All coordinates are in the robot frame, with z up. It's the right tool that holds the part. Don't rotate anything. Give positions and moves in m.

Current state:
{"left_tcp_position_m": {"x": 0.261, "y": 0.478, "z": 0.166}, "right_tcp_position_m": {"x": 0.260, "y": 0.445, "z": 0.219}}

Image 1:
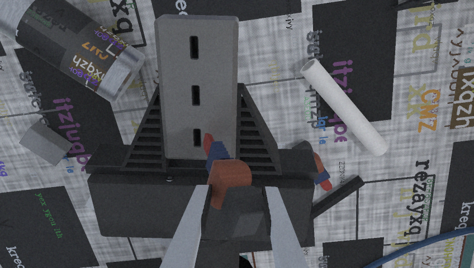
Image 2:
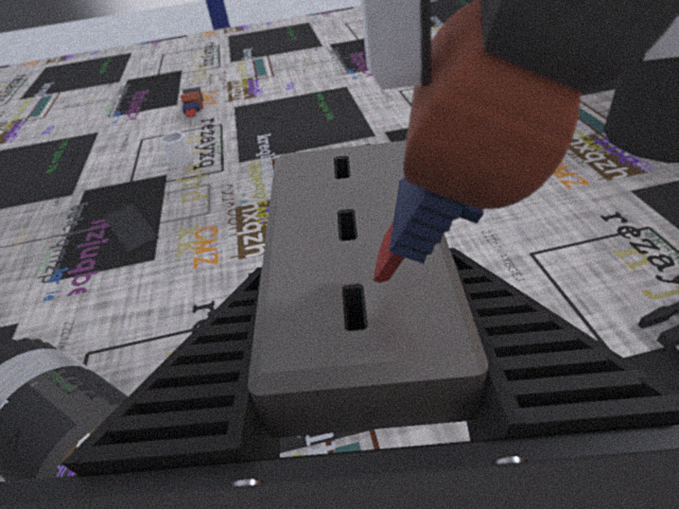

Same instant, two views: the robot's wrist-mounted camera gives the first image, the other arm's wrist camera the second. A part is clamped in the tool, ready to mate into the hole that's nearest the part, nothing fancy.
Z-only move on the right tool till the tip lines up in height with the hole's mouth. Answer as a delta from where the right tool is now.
{"x": 0.000, "y": 0.000, "z": -0.005}
